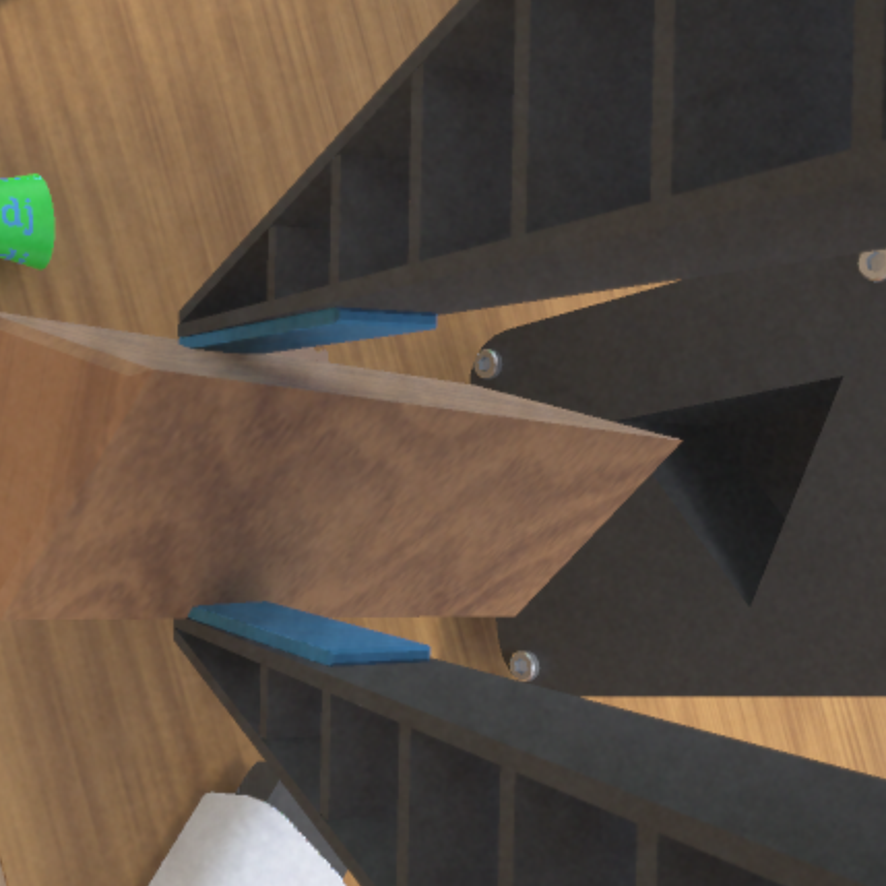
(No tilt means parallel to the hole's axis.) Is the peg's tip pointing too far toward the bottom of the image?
Yes
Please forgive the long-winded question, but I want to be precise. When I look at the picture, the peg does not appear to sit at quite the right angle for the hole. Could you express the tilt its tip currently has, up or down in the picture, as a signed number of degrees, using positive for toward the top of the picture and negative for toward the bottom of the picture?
-3°
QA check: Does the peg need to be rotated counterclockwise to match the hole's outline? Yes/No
Yes
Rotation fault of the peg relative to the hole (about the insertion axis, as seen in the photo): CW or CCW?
CW
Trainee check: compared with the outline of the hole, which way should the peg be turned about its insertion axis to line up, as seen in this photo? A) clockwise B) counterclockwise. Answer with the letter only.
B
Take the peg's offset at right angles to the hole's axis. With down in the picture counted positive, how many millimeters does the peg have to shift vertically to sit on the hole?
-1.9 mm
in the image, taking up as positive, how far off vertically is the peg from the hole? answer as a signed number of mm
-1.9 mm
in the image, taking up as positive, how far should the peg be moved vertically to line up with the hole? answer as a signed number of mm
+1.9 mm
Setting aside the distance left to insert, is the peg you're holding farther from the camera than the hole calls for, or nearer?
Farther
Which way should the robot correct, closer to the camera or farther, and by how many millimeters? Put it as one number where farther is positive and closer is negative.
-10.0 mm
